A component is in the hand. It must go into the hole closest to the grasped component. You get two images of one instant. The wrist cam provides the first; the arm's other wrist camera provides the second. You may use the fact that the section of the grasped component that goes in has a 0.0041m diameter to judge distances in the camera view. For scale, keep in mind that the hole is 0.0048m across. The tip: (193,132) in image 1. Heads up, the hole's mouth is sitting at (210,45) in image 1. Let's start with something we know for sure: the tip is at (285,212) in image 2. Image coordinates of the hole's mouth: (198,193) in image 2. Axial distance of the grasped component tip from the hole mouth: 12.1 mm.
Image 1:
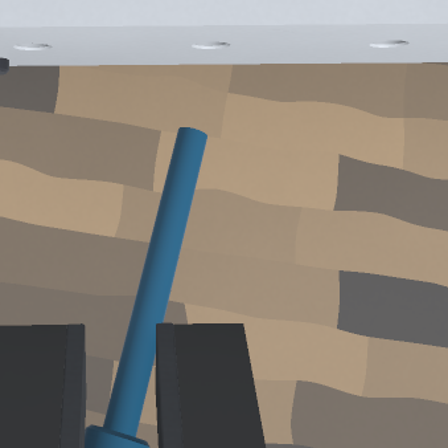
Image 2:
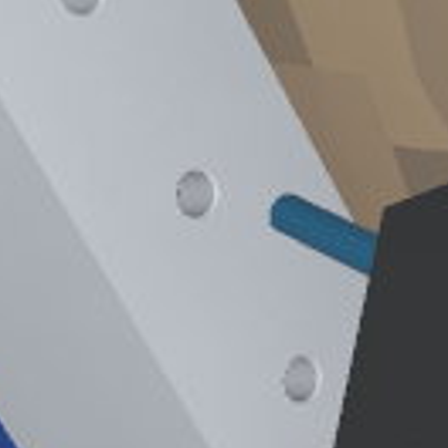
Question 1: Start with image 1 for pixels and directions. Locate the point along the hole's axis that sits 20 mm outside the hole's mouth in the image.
(215,192)

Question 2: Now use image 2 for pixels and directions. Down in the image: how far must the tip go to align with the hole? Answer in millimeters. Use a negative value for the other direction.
-2.4

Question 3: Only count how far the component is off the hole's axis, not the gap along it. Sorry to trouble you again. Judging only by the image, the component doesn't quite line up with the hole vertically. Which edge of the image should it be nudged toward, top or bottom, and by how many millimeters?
Top, 2.4 mm

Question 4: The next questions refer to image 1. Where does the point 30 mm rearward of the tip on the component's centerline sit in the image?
(136,360)

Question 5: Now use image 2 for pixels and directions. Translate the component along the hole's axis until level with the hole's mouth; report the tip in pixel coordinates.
(210,215)

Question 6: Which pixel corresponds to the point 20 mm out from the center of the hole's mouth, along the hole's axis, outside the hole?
(325,186)

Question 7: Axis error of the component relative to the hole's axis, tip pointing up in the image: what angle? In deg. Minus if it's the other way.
19

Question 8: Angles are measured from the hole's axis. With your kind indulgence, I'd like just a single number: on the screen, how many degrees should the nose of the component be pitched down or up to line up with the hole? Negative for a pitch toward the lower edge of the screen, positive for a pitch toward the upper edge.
-19°

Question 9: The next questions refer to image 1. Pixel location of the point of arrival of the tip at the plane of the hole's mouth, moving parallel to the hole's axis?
(190,45)

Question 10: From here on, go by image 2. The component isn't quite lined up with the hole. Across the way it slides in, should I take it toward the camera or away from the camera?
toward

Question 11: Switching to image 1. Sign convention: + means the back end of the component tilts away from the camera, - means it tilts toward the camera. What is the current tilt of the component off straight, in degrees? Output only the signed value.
-13

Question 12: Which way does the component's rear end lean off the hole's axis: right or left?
left

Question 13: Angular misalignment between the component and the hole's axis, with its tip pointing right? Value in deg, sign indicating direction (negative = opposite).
15
